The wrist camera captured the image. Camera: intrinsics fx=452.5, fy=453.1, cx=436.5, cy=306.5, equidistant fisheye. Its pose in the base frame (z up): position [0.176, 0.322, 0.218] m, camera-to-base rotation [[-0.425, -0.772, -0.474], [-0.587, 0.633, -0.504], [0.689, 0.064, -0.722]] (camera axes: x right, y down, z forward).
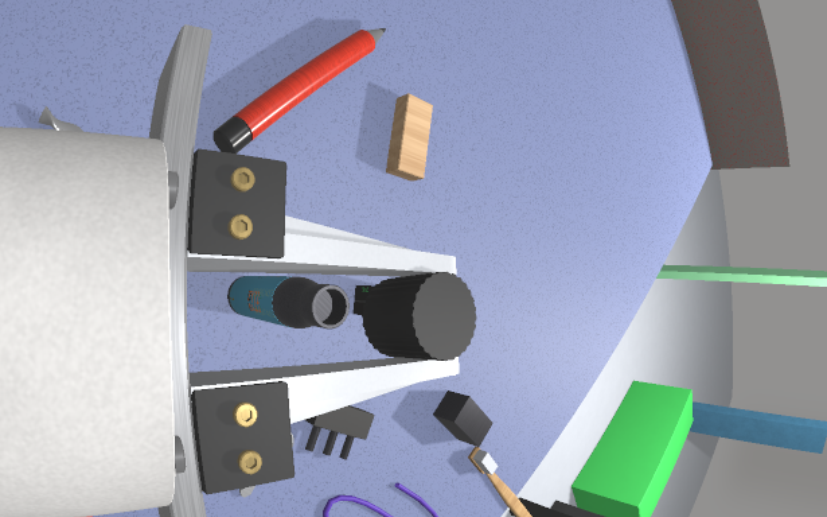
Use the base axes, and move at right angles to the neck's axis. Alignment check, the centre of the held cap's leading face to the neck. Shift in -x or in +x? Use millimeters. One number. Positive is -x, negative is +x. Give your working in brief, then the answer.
Move down in the image ≈ -0.7 mm, along [-0.70, 0.72, 0.00]
Move away from the camera ≈ 4.5 mm, along [-0.72, -0.70, 0.00]
x: -0.7 × -0.7 + 4.5 × -0.72 = -2.8 mm
So: 2.8
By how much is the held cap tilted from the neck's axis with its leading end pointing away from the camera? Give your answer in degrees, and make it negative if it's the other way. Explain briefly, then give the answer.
Leading end at (394, 317)
10 mm back along its center line: (420, 316)
If it were straight, that would be at (420, 321)
The difference has a component of 0.5 px toward the camera
At about 3.09 px/mm, that's 0.5 / 3.09 = 0.2 mm
Its tail end leans asin(0.2 / 10) = 1° that way, so its leading end points away from the camera
So: 1
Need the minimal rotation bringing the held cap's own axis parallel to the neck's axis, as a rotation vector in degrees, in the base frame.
[-3, -5, 0]
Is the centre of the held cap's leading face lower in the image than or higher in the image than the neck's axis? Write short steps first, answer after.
Leading end at (394, 317), neck at (331, 306)
Gap along the axis ≈ 40.3 mm
Pushed straight on, it lands at (319, 307)
Its miss has a component of 2.0 px down in the image
Scale that way ≈ 3.02 px/mm
Offset = 2.0 / 3.02 = 0.7 mm
So: lower
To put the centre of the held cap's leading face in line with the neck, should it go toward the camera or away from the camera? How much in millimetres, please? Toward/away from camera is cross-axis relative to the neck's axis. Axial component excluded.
away, 4.5 mm
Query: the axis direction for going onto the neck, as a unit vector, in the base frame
[0.00, 0.00, -1.00]
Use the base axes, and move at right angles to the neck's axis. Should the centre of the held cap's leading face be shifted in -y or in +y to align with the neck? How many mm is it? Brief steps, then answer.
Move down in the image ≈ -0.7 mm, along [-0.70, 0.72, 0.00]
Move away from the camera ≈ 4.5 mm, along [-0.72, -0.70, 0.00]
y: -0.7 × 0.72 + 4.5 × -0.7 = -3.7 mm
So: -y, 3.7 mm
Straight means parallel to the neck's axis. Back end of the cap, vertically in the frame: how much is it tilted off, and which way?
6°, up
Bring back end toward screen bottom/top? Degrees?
Toward screen bottom, 6°
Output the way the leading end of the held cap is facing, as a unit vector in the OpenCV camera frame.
[-0.69, 0.03, 0.73]
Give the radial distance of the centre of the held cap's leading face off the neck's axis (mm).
4.6 mm
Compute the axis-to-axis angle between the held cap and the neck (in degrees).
6°
